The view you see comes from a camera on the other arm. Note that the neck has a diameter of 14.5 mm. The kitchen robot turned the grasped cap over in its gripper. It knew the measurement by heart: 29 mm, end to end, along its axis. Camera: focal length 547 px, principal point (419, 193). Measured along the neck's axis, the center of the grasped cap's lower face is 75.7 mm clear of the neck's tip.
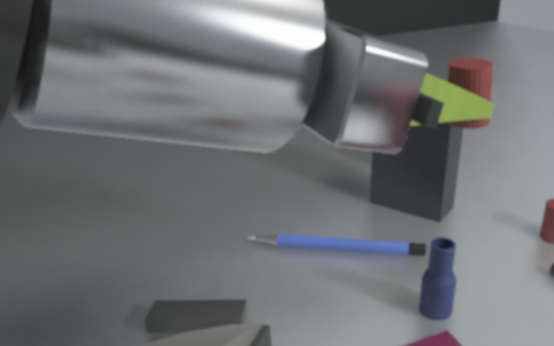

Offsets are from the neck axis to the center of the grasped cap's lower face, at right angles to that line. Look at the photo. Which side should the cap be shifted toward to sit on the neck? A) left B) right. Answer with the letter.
A
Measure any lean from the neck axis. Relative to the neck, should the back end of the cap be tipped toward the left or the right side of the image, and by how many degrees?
Toward the right side, 4.9 degrees
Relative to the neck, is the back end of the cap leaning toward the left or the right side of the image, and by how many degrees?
Toward the left side, 4.9 degrees
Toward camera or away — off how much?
6.8 mm toward the camera.
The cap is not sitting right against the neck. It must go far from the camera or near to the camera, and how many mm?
Far from the camera, by 6.8 mm.
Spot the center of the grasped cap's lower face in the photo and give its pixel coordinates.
(468, 121)
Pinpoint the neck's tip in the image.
(443, 243)
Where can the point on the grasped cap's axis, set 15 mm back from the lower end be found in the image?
(469, 92)
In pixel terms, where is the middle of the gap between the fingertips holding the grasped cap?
(471, 102)
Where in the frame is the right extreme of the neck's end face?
(456, 245)
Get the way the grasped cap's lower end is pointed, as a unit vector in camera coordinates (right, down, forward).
[0.01, 0.89, 0.45]
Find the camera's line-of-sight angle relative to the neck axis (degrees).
59.5
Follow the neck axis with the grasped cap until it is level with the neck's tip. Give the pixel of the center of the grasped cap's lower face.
(452, 250)
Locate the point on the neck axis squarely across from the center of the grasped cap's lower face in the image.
(458, 116)
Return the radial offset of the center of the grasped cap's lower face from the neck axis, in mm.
8.7
